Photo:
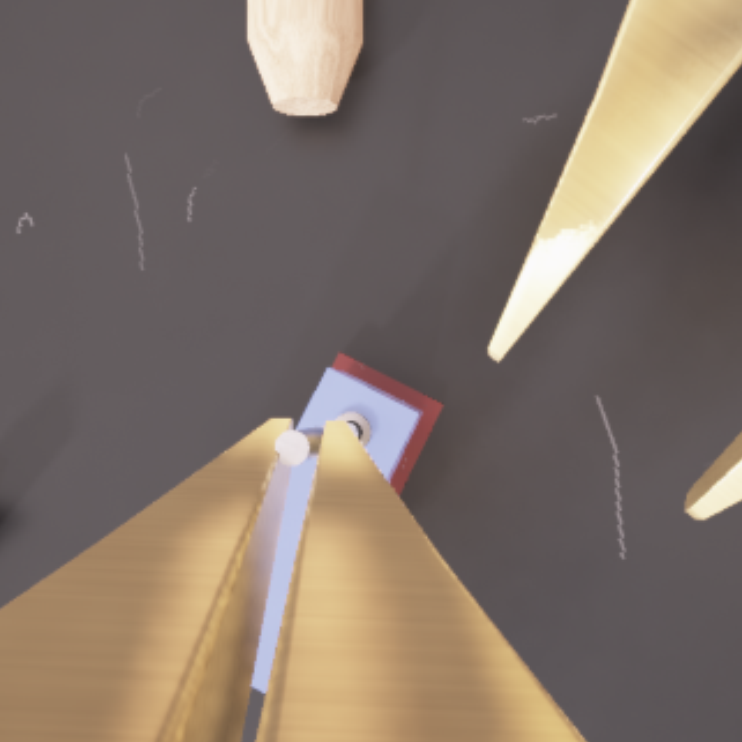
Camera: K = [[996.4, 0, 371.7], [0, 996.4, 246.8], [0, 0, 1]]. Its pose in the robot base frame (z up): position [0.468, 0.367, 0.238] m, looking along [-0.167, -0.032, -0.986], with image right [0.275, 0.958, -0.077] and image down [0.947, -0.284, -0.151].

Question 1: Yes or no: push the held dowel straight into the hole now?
Yes. It's lined up and straight, so slide it straight in.
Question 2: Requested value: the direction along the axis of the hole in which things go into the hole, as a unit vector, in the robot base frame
[0.00, 0.00, -1.00]
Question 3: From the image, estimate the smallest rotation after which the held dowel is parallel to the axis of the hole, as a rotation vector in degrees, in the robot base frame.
[0, 0, 0]
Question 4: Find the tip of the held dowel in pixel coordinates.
(346, 434)
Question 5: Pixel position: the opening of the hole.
(351, 432)
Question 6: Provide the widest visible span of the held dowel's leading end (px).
23 px
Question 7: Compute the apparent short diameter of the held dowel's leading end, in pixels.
23 px
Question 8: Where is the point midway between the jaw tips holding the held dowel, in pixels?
(309, 443)
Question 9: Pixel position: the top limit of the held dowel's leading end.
(346, 422)
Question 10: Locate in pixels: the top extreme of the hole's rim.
(351, 420)
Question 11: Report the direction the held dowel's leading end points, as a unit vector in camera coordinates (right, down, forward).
[0.08, 0.16, 0.98]
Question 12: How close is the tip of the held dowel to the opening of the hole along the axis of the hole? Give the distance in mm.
Unclear from nearly end-on: probably 0 to 17 mm. A side view would settle it.
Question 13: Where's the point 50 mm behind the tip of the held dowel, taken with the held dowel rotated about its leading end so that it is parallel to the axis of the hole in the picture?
(309, 446)
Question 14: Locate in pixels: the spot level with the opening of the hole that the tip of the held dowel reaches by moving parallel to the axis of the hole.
(351, 432)
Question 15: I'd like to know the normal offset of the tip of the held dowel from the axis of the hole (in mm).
0.1 mm
